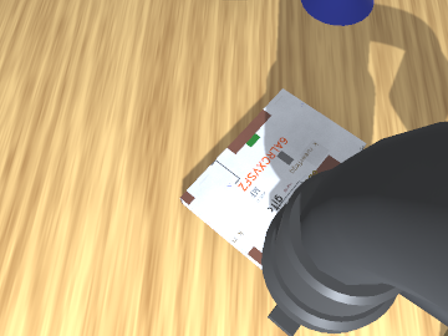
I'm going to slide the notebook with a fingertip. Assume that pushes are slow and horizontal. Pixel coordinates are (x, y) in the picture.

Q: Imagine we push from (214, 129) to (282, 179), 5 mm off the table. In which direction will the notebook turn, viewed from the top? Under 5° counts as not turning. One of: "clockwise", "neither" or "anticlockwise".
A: neither
